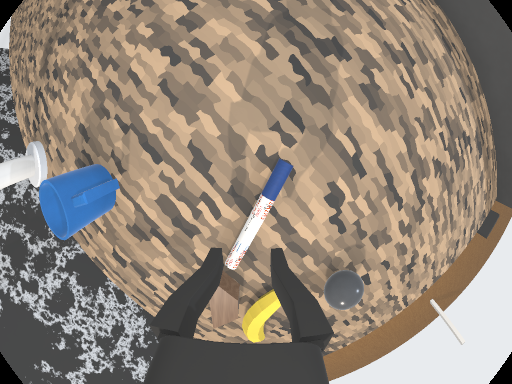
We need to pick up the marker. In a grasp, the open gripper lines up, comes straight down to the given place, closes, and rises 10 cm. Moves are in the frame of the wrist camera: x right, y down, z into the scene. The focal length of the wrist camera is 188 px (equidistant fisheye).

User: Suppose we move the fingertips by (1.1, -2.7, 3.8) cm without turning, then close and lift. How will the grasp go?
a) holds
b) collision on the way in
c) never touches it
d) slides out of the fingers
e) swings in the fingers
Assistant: d

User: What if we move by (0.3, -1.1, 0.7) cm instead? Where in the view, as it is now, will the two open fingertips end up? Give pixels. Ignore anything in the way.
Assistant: (226, 243) and (273, 243)

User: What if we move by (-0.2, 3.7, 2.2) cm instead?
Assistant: (226, 282) and (266, 282)

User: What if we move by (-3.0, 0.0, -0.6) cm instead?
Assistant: (188, 257) and (235, 259)

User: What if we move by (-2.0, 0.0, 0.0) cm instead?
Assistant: (201, 256) and (247, 257)

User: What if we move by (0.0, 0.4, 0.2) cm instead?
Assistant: (223, 260) and (270, 261)

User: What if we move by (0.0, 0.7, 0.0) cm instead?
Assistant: (223, 264) and (270, 264)
